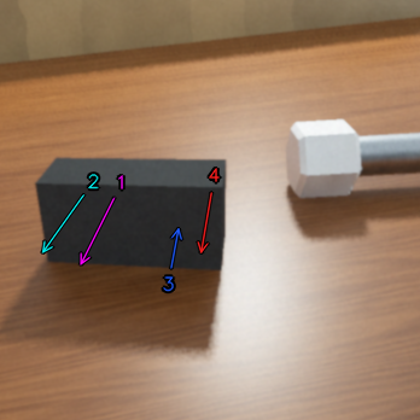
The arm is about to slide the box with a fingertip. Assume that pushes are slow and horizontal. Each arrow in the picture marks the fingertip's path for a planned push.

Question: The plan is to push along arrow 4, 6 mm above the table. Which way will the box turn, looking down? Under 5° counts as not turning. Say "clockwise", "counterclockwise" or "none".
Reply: clockwise
